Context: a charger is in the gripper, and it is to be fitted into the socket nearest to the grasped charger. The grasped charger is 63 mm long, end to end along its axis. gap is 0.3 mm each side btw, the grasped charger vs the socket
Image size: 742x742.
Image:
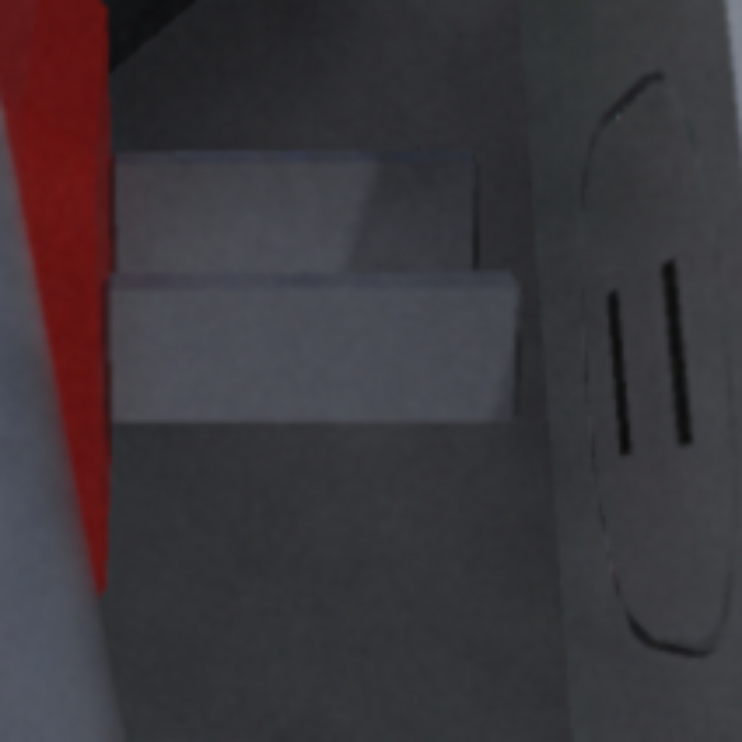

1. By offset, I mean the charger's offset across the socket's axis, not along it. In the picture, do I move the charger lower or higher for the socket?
Move it lower in the picture.
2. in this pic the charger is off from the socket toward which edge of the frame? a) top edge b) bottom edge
a
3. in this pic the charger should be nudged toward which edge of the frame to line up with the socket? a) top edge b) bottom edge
b
